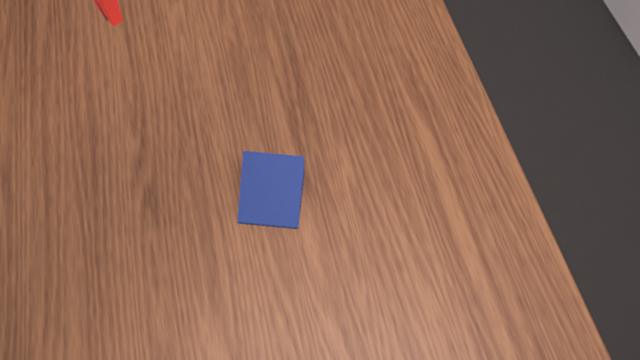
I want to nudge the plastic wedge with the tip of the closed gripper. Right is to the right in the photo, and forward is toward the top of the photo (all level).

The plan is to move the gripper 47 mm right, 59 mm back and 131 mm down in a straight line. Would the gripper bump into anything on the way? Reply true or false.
false
